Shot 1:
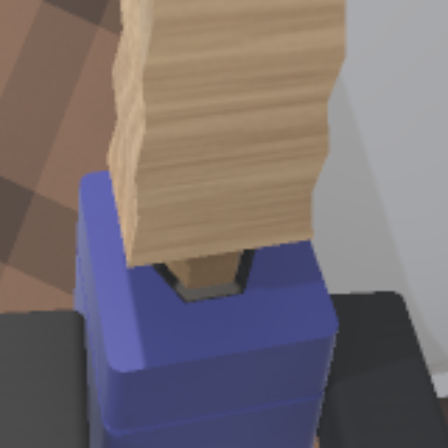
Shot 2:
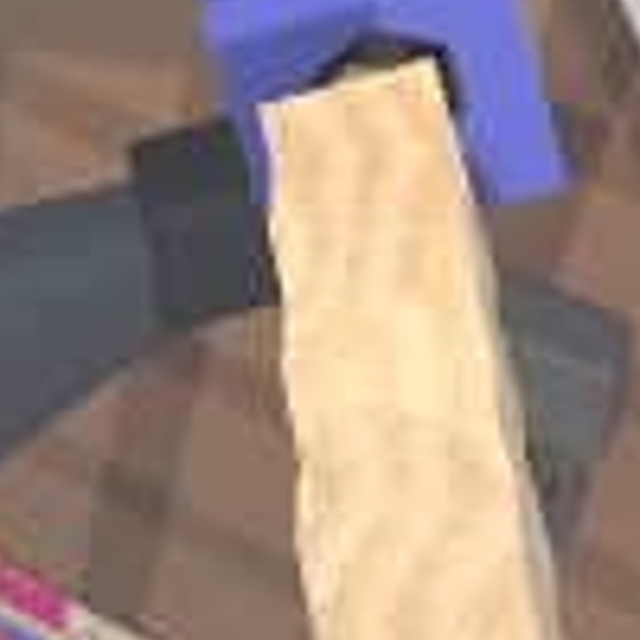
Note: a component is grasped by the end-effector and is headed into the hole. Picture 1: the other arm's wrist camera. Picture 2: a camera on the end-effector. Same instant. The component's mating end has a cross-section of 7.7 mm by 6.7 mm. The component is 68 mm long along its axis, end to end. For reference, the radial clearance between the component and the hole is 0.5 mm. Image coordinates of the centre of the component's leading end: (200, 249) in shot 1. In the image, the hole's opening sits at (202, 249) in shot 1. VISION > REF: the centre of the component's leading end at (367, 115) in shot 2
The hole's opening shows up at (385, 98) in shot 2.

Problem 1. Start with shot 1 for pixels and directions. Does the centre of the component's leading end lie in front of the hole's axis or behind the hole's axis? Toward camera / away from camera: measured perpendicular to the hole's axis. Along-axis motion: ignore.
In front
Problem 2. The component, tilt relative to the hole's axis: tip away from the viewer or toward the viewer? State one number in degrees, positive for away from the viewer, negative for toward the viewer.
0
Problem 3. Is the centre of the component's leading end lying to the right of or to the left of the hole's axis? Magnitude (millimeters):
Left, 0.1 mm
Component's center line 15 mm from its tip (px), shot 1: (215, 123)
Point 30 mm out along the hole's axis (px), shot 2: (450, 498)
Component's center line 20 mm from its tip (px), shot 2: (405, 368)
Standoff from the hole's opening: 1.7 mm
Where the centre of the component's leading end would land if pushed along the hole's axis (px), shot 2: (365, 97)
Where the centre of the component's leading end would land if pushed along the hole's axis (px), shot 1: (199, 262)
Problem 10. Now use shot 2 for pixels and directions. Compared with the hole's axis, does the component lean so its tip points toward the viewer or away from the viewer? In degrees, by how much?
0 degrees
